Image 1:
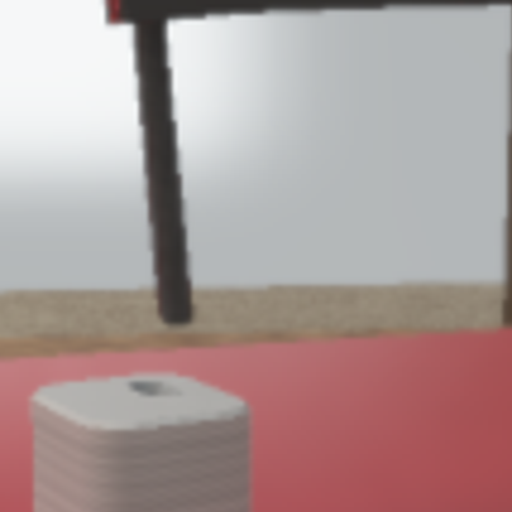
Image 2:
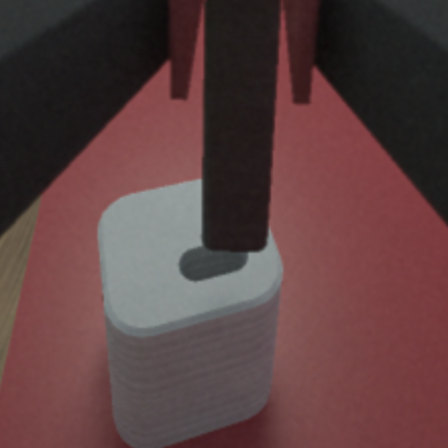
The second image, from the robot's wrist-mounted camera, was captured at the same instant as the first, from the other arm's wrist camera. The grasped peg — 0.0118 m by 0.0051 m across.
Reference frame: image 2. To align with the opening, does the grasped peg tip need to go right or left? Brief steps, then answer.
Tip at (234, 242), opening at (213, 259)
Gap along the axis ≈ 10.7 mm
Pushed straight in, it lands at (232, 282)
Its miss has a component of 19.5 px right
Scale that way ≈ 5.34 px/mm
Offset = 19.5 / 5.34 = 3.7 mm
So: Left

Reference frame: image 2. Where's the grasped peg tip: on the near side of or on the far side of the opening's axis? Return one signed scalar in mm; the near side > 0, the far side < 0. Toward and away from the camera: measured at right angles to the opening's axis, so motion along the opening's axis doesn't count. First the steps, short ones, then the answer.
Image 2: tip at (234, 242), opening at (213, 259)
Image 1: tip at (176, 320), opening at (155, 388)
Let g be the gap along the axis, d the offset away from image 2's camera, and s the offset to the right in image 2
s ≈ 3.7 mm
In image 2 it looks 2.7 mm out along the axis: 0.58 g + 0.81 d - 0.02 s = 2.7
In image 1 it looks 11.4 mm out along the axis: 0.98 g - 0.03 d + 0.21 s = 11.4
Solving: g = 10.7 mm, d = -4.2 mm
So: 4.2

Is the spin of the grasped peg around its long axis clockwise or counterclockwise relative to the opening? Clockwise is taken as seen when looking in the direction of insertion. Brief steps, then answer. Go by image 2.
Across its tip, its midline runs from (204, 241) to (263, 243)
Matched to the opening, that would run from (205, 248) to (262, 235)
So it's rolled about 18° clockwise
So: Clockwise

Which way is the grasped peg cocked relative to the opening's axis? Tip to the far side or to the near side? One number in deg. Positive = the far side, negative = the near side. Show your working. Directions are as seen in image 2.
Tip at (234, 242)
30 mm back along its center line: (239, 100)
If it were straight, that would be at (240, 111)
The difference has a component of 11.9 px to the far side
At about 4.49 px/mm, that's 11.9 / 4.49 = 2.7 mm
Its top leans asin(2.7 / 30) = 5° that way, so its tip points to the near side
So: -5
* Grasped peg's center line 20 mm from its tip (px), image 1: (165, 202)
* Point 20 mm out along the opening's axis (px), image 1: (153, 269)
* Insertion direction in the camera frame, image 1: [0.00, 0.99, 0.17]
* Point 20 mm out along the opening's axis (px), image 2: (215, 183)
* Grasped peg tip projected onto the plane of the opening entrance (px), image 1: (176, 383)

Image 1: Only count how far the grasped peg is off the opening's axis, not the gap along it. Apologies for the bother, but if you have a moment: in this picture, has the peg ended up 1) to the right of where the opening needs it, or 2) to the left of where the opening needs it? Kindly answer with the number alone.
1
